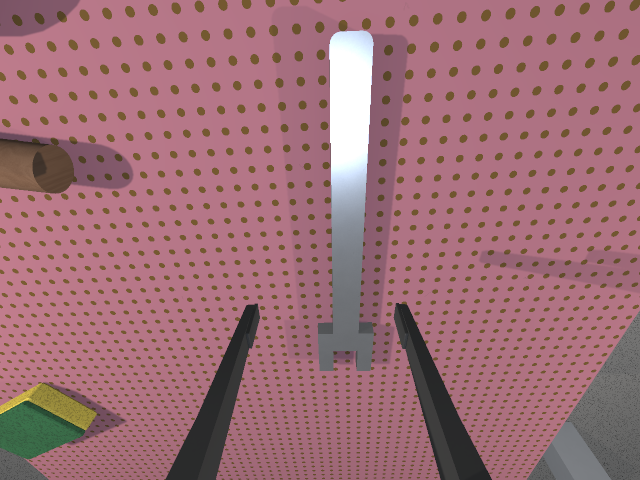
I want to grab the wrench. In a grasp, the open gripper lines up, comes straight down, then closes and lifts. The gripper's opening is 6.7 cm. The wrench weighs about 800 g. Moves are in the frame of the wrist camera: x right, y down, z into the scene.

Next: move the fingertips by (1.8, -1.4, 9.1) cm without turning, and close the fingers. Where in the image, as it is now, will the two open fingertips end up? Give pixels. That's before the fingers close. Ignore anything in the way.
(305, 266) and (388, 265)

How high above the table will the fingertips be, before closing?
0.8 cm

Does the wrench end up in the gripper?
Yes
